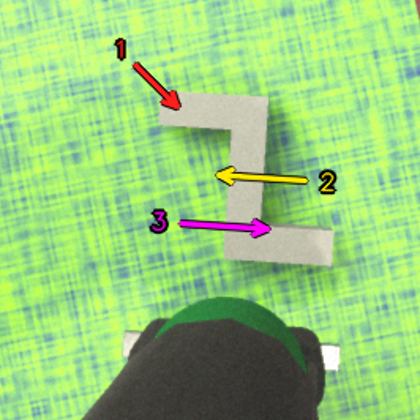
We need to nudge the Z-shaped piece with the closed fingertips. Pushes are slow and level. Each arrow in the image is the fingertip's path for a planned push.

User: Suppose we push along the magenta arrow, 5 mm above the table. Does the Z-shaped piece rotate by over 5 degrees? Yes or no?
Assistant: Yes
